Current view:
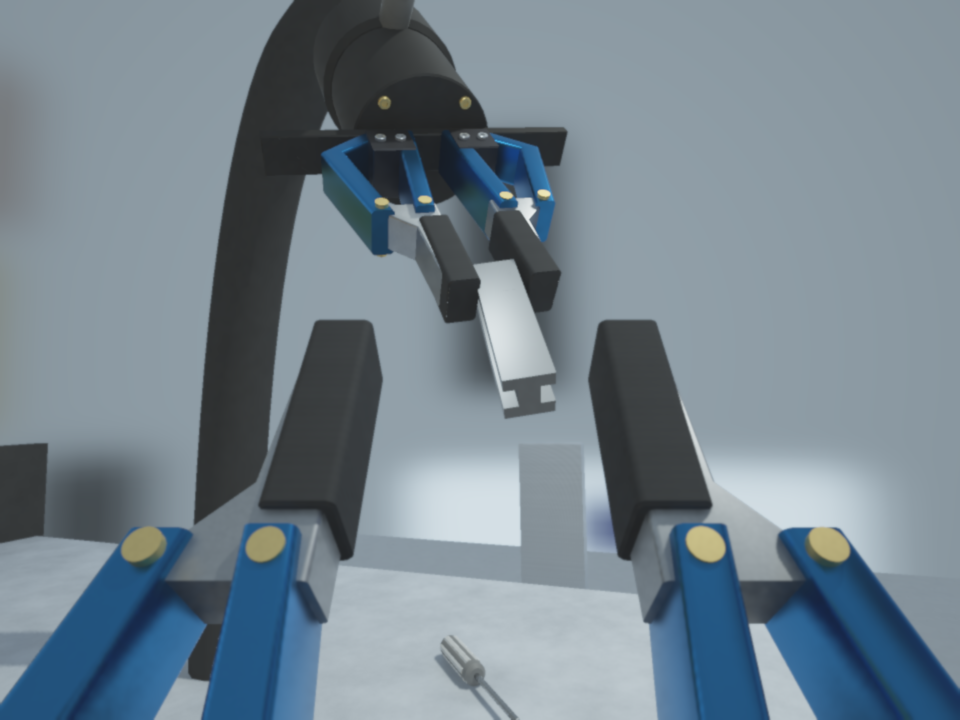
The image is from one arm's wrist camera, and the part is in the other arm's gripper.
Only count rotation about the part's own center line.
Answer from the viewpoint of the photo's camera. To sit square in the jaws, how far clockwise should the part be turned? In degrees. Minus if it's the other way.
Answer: 9

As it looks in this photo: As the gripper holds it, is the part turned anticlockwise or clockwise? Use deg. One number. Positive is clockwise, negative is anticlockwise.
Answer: -9

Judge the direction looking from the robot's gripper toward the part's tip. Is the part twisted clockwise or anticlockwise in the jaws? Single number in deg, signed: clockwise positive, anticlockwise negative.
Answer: 9

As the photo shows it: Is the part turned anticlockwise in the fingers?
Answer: Yes
